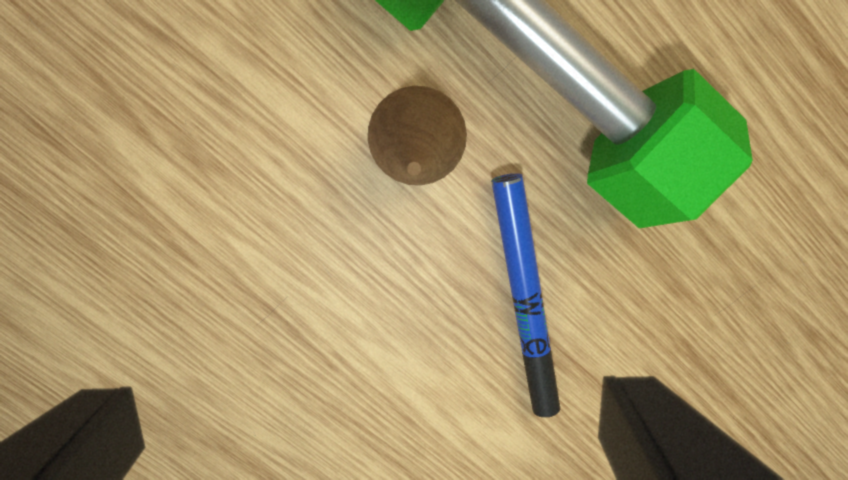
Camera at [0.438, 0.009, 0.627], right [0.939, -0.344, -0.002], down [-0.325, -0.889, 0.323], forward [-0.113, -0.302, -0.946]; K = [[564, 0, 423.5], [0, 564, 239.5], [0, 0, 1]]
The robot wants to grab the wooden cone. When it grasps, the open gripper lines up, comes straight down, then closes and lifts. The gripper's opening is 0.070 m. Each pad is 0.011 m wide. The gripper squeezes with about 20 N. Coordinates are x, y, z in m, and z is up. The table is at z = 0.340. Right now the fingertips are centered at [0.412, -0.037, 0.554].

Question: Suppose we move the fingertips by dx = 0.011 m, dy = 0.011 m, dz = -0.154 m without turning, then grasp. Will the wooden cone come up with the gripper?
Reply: Yes

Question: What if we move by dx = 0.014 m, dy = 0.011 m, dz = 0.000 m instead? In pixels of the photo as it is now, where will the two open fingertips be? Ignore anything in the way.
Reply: [188, 328] and [675, 317]

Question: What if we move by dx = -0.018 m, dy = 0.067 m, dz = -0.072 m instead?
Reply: [78, 35] and [368, 26]

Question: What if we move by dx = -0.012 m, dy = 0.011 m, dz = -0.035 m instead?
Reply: [144, 288] and [479, 280]

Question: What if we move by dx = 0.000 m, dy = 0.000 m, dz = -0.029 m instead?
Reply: [208, 327] and [557, 319]

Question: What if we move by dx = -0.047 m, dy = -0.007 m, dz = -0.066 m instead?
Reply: [115, 339] and [368, 333]

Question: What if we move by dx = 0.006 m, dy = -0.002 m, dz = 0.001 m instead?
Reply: [175, 419] and [644, 408]

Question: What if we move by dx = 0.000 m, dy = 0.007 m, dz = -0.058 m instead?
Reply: [239, 249] and [523, 242]
